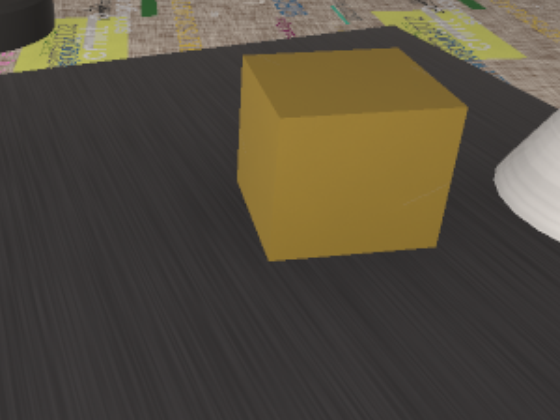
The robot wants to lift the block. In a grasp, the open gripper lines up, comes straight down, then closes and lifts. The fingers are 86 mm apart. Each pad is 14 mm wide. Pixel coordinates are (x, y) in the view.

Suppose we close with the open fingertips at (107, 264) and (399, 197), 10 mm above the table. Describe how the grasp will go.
A finger hits the block on the way in.
